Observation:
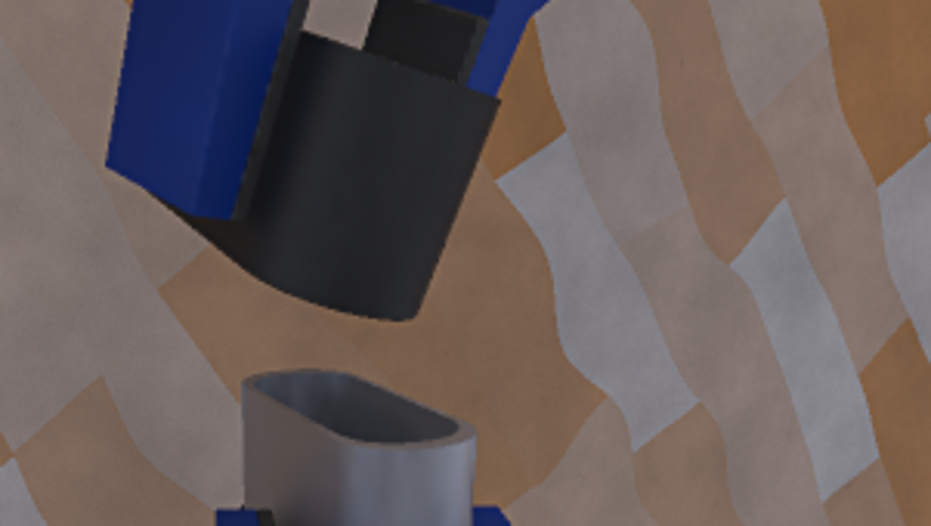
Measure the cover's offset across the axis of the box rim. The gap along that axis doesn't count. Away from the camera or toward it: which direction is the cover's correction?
Away from the camera.

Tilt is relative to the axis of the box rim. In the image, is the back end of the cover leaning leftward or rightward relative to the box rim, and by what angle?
Rightward, 18.4°

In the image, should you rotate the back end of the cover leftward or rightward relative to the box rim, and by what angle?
Leftward, 18.4°

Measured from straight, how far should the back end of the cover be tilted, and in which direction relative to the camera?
5.6°, away from the camera

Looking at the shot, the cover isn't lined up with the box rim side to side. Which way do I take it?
Right

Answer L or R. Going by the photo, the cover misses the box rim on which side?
L

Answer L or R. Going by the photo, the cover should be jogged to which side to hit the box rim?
R
